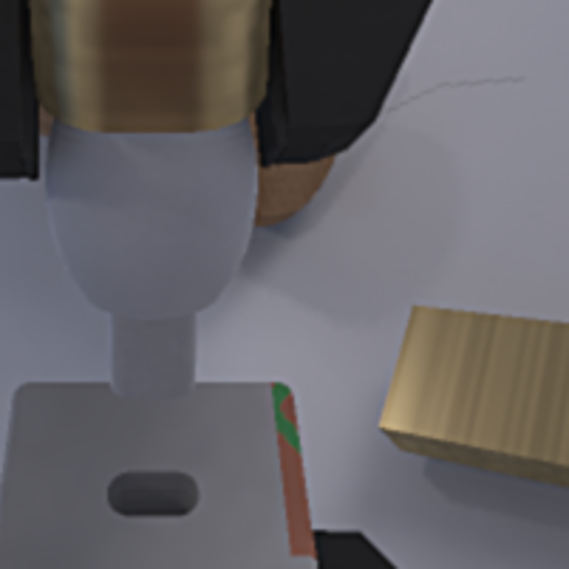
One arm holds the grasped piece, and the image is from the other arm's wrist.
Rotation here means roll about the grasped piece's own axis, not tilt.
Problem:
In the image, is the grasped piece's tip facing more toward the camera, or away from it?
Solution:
away
